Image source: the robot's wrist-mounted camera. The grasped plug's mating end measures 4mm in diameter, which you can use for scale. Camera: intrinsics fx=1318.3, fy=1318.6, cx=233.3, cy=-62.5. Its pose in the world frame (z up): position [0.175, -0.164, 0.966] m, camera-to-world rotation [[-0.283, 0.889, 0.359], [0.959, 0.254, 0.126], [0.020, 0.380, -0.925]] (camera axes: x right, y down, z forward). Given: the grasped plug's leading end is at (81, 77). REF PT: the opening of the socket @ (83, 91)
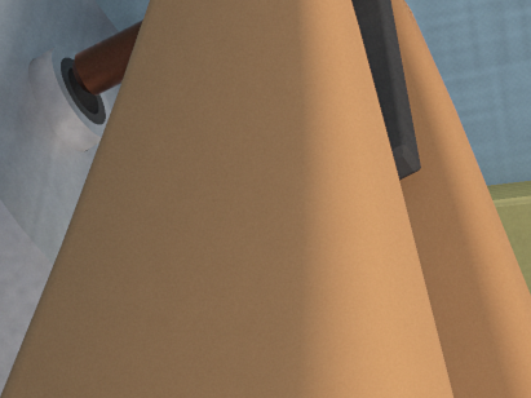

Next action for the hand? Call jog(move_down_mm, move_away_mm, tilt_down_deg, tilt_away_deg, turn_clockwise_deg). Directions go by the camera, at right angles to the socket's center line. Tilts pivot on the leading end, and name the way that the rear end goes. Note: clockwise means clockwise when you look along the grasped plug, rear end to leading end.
jog(1.1, 2.0, -4, -1, 0)

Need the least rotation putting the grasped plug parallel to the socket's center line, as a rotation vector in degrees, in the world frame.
[0, 0, 4]

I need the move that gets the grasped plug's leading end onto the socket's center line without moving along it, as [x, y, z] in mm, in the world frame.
[1.1, 1.3, -1.4]

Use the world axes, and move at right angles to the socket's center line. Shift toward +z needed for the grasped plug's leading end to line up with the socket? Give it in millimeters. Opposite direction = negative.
-1
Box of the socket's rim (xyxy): [67, 67, 98, 114]
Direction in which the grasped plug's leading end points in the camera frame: [-0.87, 0.46, 0.17]
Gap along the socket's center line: 1 mm
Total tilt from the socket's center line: 4°
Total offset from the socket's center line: 2 mm
